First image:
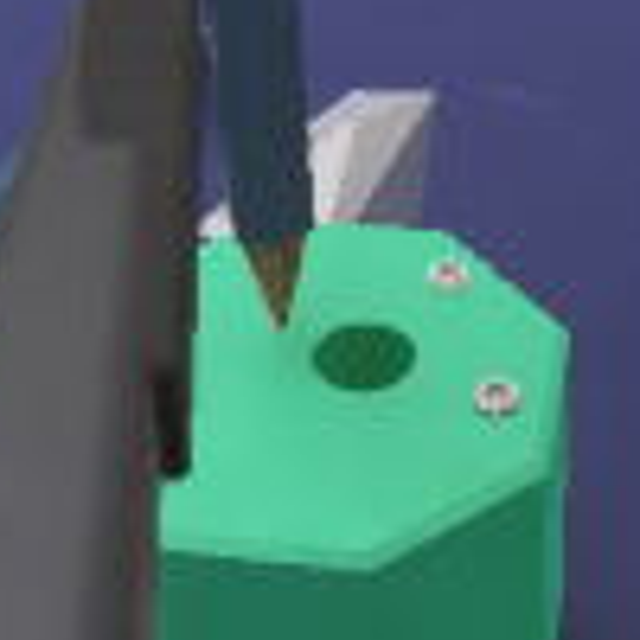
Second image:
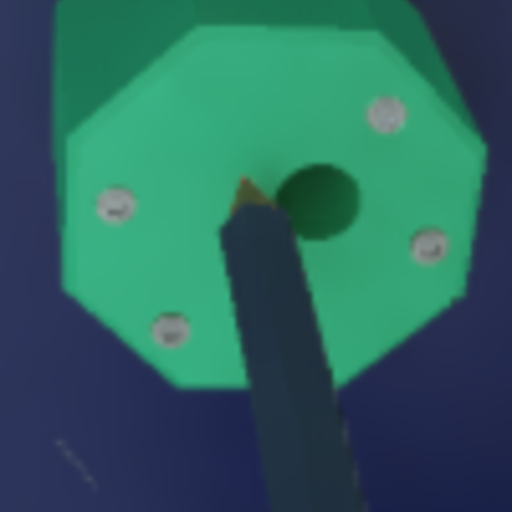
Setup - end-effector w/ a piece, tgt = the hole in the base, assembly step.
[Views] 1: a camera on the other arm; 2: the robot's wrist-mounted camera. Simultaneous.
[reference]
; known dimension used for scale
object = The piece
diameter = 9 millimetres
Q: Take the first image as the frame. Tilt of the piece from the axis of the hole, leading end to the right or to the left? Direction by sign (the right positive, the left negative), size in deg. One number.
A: 0
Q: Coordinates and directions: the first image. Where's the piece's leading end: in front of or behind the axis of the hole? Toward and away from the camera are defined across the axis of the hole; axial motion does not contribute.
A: behind
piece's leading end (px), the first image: (281, 328)
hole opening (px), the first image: (363, 356)
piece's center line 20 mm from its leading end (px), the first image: (266, 168)
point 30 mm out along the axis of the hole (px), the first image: (350, 108)
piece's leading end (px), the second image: (244, 179)
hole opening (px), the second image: (317, 202)
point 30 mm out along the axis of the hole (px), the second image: (359, 338)
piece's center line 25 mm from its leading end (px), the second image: (269, 287)
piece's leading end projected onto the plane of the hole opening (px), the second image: (244, 179)
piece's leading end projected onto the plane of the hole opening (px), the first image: (281, 329)
